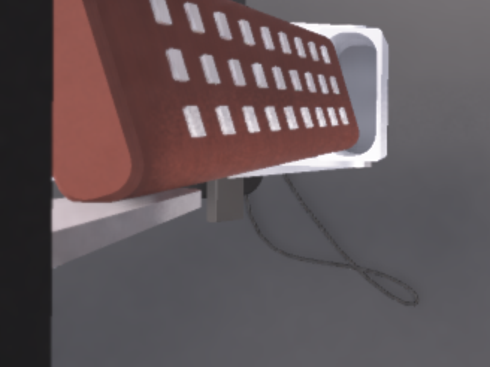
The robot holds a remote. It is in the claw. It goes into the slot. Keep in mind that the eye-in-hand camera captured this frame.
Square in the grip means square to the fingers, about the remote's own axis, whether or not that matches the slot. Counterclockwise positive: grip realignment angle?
-17°
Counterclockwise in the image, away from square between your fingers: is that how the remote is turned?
Yes
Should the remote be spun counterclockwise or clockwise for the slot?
Clockwise
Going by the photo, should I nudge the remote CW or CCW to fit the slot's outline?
Nudge it 17° CW.
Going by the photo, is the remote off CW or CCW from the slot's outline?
It's off 17° CCW.
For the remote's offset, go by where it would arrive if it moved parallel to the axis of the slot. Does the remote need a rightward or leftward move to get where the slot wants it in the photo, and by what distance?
Rightward, 4 mm
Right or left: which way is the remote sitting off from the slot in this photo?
left
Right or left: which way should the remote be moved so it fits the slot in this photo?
right
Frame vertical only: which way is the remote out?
Toward the bottom
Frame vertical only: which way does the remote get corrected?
Toward the top
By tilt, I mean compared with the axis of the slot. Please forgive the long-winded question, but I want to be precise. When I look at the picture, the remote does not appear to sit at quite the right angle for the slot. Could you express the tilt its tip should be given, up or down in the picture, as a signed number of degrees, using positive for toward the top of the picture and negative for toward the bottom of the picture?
-2°
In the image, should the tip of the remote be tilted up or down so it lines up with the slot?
down
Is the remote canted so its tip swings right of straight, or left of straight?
Right
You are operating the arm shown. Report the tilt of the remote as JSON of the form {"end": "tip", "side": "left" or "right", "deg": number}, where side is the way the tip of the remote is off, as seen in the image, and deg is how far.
{"end": "tip", "side": "right", "deg": 7}
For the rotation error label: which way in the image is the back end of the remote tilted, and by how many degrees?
Left, 7°
